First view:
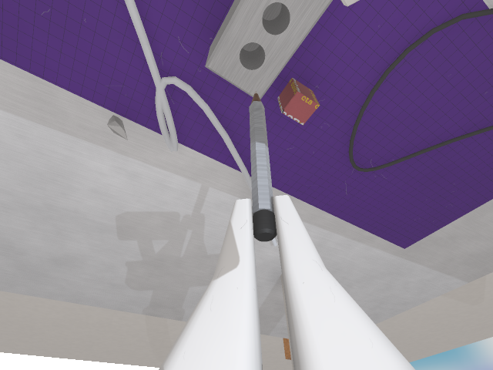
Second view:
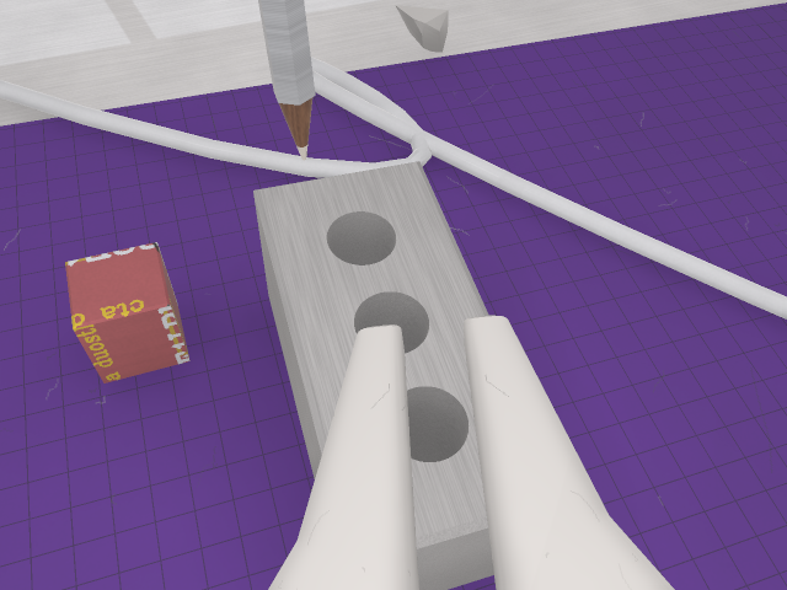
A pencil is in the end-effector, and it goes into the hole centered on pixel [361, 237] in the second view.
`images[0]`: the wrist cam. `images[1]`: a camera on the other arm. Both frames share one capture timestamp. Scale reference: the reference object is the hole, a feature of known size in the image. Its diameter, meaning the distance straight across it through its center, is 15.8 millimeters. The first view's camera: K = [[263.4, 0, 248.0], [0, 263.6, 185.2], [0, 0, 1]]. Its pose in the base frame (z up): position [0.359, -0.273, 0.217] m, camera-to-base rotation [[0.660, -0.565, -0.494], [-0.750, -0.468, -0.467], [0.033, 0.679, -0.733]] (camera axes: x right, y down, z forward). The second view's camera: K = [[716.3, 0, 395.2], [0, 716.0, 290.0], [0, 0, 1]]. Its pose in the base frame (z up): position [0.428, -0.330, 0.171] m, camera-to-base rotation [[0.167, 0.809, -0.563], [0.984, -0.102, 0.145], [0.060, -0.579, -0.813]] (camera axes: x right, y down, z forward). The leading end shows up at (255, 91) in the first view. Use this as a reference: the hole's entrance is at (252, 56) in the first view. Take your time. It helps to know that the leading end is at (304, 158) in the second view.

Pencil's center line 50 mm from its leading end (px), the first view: (259, 145)
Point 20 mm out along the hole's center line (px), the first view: (253, 68)
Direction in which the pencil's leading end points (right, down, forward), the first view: [-0.02, -0.76, 0.65]
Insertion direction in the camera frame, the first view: [-0.03, -0.68, 0.73]
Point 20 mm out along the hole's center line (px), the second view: (363, 175)
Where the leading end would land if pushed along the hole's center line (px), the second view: (307, 207)
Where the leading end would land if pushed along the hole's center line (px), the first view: (254, 81)
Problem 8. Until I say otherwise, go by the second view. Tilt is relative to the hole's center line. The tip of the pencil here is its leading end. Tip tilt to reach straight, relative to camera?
5° away from the camera.
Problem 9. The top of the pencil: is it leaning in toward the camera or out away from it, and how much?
Out away from the camera, 5 degrees
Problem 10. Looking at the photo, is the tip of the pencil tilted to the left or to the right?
To the right.
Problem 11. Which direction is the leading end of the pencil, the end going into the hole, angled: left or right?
right
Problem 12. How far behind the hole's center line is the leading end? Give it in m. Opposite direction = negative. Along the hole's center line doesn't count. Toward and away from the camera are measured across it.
0.009
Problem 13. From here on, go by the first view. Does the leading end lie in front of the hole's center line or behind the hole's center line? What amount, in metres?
Behind, 0.015 m
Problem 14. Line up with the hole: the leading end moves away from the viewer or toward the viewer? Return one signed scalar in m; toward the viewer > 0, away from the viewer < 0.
0.015
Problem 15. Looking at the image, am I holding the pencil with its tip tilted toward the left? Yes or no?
No
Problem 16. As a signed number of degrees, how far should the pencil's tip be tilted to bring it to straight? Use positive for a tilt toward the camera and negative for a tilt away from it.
-6°
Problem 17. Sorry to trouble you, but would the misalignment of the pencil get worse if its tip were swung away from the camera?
No
